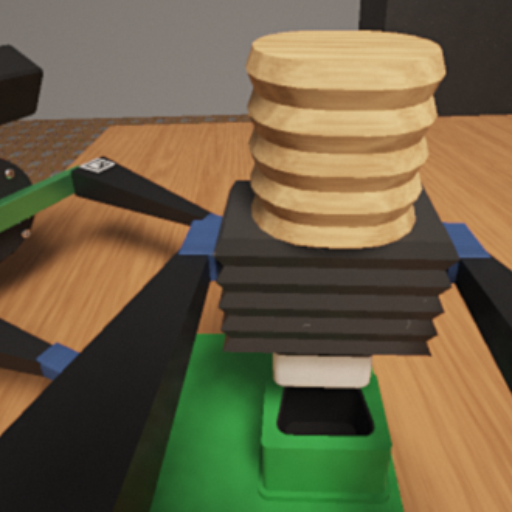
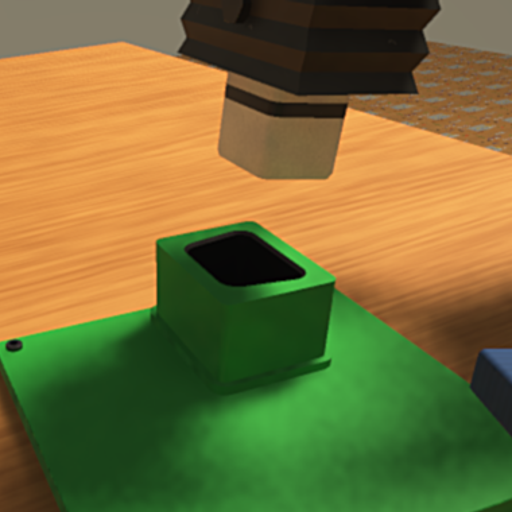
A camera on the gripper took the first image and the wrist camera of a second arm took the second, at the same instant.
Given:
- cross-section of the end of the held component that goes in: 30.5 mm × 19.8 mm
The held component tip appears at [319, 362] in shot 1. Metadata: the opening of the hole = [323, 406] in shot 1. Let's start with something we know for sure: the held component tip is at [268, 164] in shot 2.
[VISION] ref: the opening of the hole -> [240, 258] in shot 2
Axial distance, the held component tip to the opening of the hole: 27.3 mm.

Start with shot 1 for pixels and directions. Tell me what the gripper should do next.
Tilt the held component's top 6° further from the camera, pivoting on its tip. Move the held component 2 mm to the right and 5 mm further from the camera. Then guide it straight in.
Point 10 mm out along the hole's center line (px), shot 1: [325, 387]
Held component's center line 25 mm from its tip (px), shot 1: [323, 308]
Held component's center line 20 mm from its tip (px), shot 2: [282, 84]
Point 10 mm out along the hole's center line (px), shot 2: [242, 225]
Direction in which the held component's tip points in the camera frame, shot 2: [-0.05, 0.87, 0.50]
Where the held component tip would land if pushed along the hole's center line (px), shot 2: [261, 259]
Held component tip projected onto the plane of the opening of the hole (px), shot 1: [316, 417]
